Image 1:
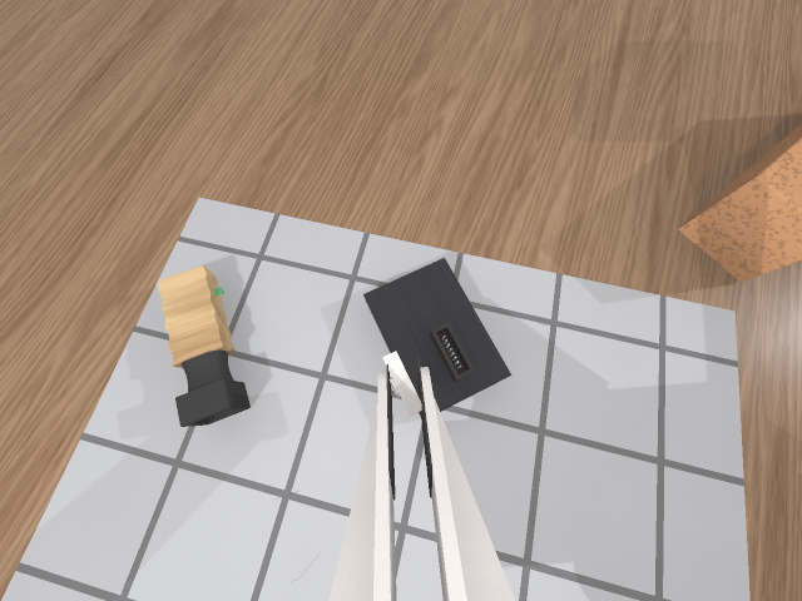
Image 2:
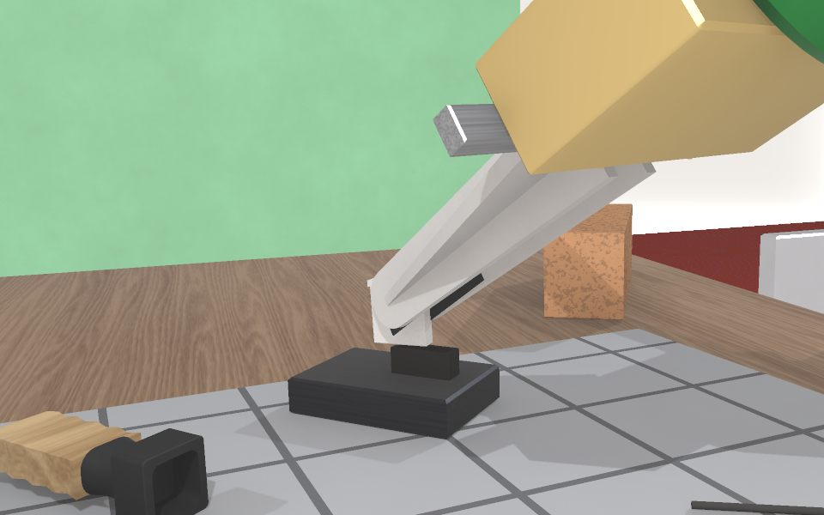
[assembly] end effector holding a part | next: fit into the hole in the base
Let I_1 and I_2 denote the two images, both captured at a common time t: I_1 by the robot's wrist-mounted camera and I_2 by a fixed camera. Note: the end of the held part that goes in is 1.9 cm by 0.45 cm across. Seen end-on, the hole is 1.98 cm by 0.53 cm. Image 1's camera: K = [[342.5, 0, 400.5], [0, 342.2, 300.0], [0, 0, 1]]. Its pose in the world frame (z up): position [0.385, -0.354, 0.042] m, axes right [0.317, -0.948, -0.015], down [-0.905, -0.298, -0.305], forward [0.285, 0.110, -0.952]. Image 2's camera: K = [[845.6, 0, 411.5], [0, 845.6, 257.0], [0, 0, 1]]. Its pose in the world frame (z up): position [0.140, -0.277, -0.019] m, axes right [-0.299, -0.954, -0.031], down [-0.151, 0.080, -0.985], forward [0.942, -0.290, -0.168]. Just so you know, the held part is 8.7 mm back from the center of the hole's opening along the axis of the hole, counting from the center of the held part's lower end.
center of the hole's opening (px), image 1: [452, 350]
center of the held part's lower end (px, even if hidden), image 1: [404, 388]
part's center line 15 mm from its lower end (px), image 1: [403, 384]
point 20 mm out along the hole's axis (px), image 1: [459, 341]
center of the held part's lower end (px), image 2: [403, 343]
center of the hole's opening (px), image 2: [424, 347]
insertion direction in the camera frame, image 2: [0.03, 0.99, 0.17]
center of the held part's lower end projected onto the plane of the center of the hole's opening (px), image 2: [404, 369]
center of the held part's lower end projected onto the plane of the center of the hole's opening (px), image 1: [404, 389]
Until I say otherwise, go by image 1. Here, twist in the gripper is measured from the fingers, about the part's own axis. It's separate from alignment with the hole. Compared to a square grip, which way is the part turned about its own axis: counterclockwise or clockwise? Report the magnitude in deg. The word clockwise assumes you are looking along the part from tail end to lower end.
22° counterclockwise
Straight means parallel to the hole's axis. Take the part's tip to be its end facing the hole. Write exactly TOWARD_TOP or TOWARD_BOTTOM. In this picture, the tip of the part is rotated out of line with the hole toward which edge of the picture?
TOWARD_BOTTOM
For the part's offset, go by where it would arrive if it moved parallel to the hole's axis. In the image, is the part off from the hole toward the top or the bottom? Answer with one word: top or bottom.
bottom
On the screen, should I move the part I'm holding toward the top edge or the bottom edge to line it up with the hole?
top
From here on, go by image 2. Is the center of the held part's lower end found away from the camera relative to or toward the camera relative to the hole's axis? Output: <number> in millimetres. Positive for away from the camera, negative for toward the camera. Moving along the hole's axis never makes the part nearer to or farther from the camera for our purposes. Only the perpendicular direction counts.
-24.6
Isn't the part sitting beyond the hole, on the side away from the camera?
No
